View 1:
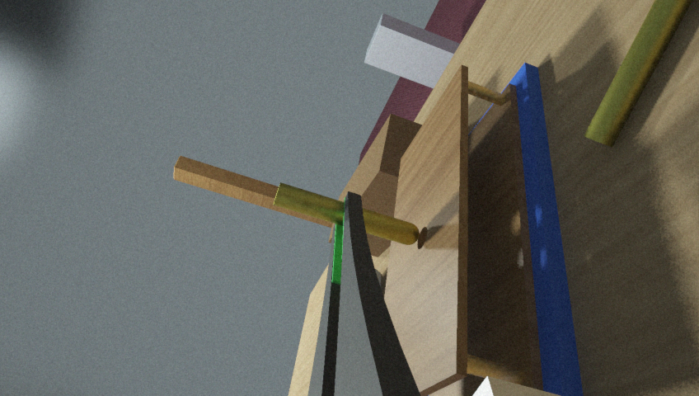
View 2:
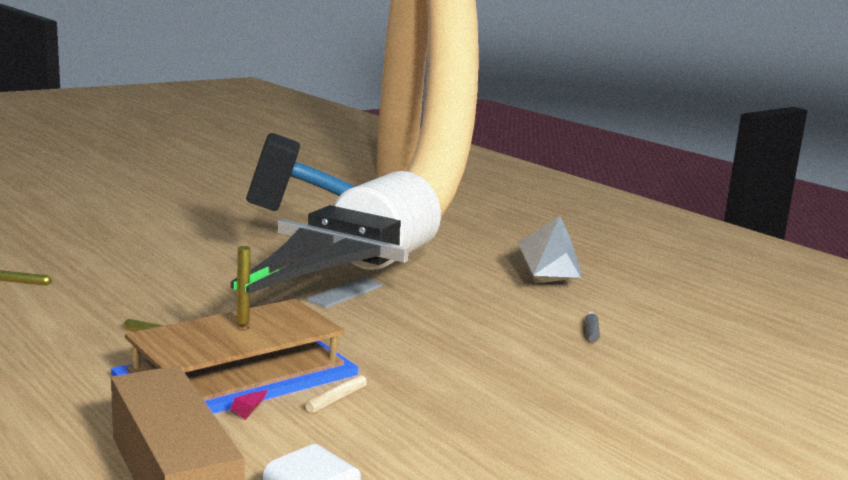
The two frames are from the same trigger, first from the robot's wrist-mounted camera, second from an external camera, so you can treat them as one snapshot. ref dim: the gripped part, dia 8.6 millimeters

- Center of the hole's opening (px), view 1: (422, 237)
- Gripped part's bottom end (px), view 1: (418, 236)
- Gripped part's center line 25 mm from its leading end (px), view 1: (356, 218)
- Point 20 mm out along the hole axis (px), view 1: (373, 222)
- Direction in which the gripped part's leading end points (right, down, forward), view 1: [0.94, 0.29, 0.17]
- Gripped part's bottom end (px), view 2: (243, 325)
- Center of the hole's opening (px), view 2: (242, 327)
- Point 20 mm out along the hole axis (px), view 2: (243, 300)
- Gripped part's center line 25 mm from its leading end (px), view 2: (243, 291)
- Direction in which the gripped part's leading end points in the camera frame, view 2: [-0.07, 0.95, 0.31]
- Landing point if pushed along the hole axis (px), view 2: (243, 327)
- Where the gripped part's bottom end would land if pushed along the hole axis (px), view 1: (422, 238)
